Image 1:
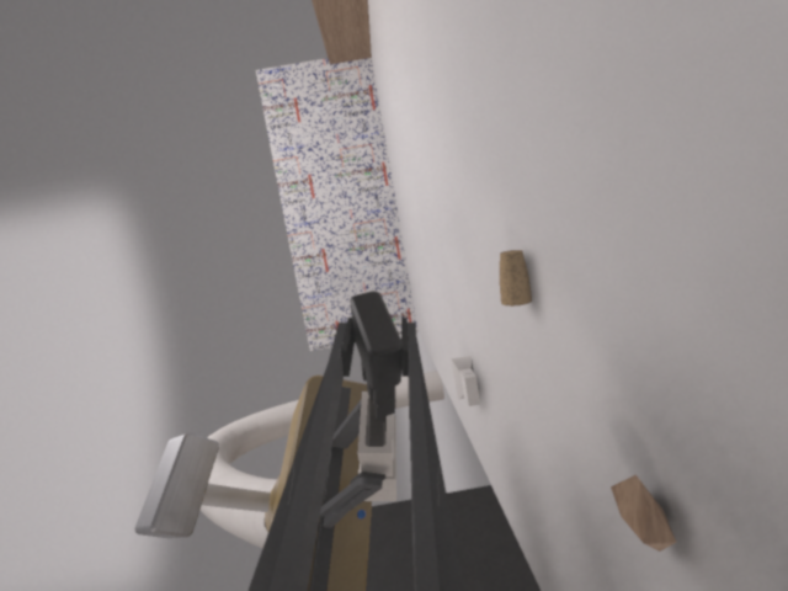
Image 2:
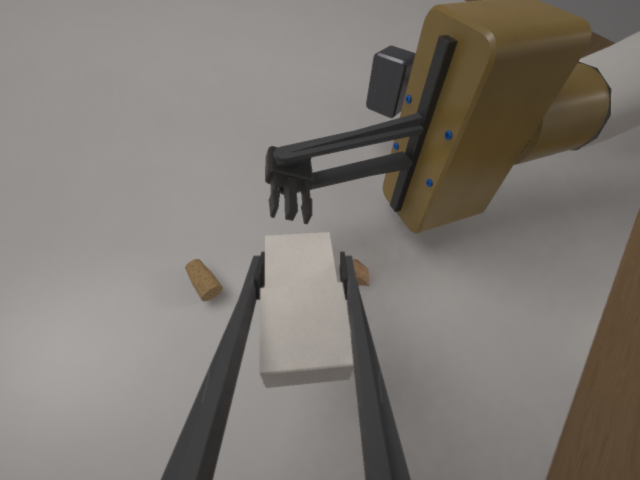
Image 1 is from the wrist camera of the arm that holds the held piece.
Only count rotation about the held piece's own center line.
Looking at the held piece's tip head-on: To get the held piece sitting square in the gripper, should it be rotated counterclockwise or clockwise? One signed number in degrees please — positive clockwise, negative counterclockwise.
-20
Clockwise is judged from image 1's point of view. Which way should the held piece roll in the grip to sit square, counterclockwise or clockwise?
clockwise
